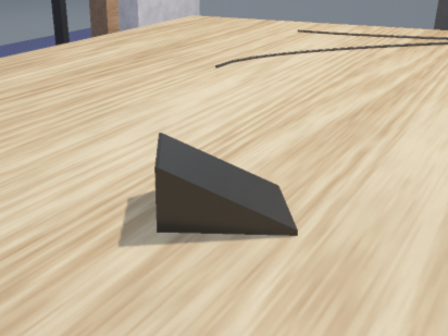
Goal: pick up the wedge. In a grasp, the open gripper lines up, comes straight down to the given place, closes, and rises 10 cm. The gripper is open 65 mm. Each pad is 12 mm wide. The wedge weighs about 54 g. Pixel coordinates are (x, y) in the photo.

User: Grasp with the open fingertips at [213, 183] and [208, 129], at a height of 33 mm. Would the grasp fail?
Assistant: Yes
